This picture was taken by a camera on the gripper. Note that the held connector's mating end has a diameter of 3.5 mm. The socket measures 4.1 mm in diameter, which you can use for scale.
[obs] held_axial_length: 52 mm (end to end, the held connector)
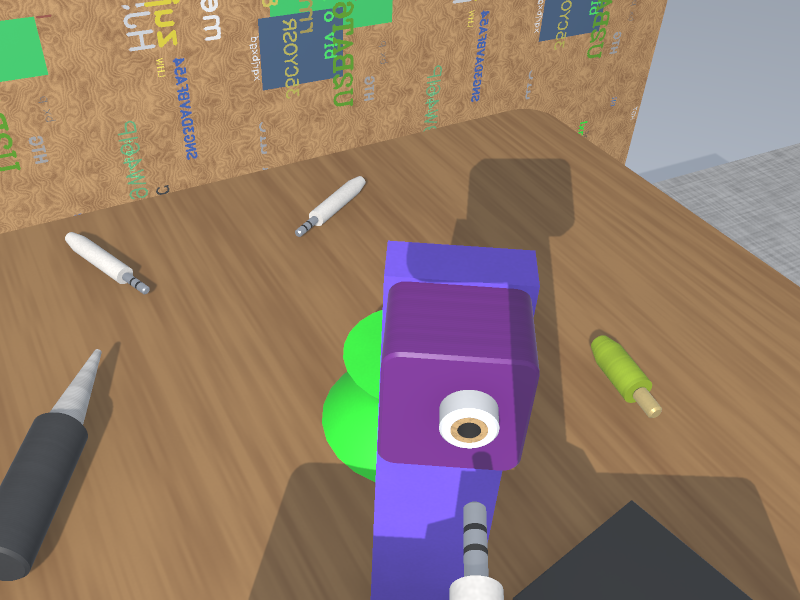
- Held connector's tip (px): (474, 506)
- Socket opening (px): (469, 430)
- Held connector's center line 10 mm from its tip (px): (475, 564)
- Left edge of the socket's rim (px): (457, 430)
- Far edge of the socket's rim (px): (469, 438)
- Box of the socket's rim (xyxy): [457, 422, 481, 438]
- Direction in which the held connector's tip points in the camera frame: [0.05, -0.64, 0.76]
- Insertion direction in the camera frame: [0.05, -0.64, 0.76]
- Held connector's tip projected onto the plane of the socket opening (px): (472, 422)
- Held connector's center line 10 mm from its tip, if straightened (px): (475, 564)
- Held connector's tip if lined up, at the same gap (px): (470, 514)

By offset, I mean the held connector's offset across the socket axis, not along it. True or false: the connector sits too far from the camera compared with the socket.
False

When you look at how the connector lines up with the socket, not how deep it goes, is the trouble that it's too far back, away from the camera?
No

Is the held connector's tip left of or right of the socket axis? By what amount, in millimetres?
0.6 mm right

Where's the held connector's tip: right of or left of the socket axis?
Right
